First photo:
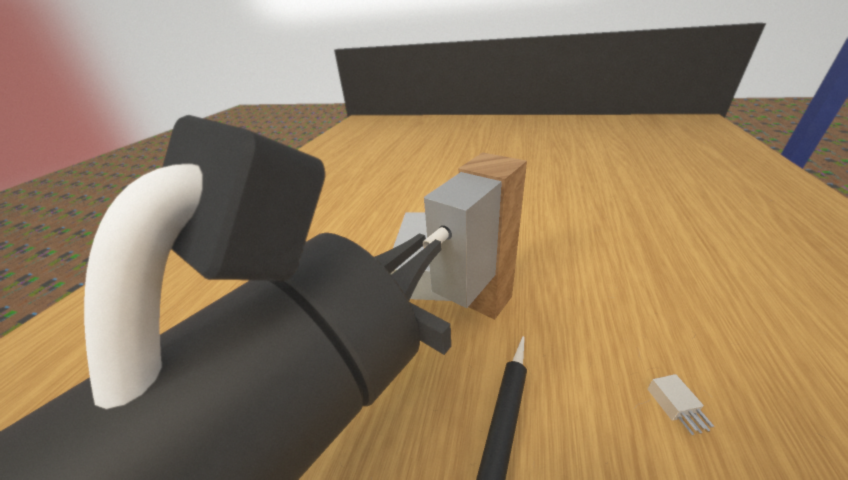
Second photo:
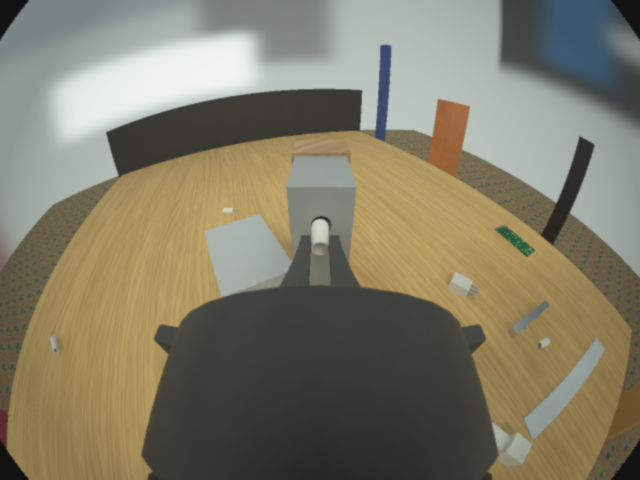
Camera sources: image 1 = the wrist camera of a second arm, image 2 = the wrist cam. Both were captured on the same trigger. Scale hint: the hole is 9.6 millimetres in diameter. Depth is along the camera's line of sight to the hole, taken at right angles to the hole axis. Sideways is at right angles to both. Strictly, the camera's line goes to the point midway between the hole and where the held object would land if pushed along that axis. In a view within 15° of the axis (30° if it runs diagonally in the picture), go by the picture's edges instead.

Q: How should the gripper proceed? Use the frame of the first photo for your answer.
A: It's lined up and straight, so guide it straight in.
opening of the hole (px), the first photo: (445, 232)
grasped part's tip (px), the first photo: (443, 233)
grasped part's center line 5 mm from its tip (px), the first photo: (438, 237)
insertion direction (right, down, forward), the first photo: [0.61, -0.49, 0.62]
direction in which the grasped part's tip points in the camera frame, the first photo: [0.61, -0.49, 0.62]
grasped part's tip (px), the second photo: (320, 226)
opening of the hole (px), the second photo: (321, 224)
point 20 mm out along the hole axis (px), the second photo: (321, 254)
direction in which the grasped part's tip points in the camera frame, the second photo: [0.00, -0.62, 0.79]
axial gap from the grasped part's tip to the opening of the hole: 1 mm
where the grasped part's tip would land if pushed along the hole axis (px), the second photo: (320, 224)
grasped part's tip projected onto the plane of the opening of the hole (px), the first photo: (444, 232)
